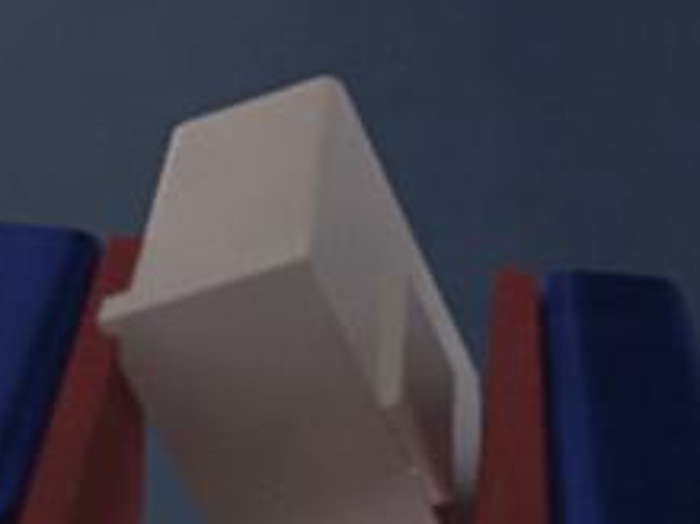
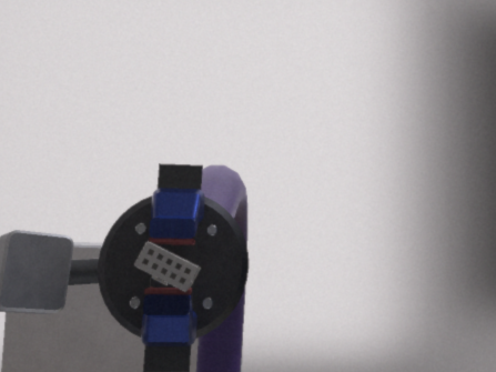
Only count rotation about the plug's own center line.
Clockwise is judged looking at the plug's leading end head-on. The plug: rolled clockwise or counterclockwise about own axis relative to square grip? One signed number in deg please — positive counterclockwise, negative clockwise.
-25
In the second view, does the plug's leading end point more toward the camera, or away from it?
Toward
